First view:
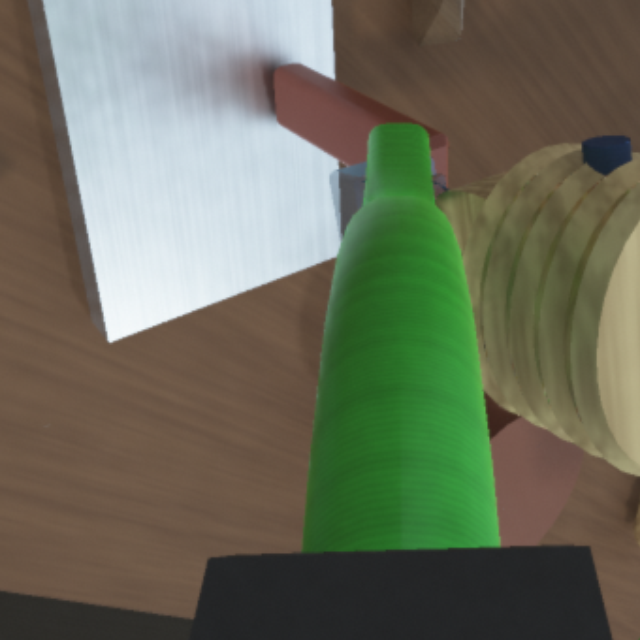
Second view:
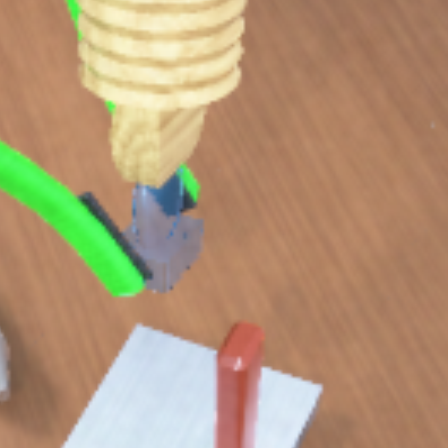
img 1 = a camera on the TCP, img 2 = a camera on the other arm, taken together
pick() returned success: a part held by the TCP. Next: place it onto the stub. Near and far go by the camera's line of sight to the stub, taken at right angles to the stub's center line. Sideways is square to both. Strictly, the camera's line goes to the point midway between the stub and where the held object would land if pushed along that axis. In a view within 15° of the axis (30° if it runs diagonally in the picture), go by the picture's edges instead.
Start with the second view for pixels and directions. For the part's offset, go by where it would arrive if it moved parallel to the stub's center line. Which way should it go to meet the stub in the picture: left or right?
Right

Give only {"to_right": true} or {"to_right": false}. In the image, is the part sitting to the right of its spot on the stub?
{"to_right": false}

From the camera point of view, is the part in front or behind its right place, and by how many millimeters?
Behind, 13 mm

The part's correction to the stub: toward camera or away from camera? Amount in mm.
Toward camera, 13 mm.

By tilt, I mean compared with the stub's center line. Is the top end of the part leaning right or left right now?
Right

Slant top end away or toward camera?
toward

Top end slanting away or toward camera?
away
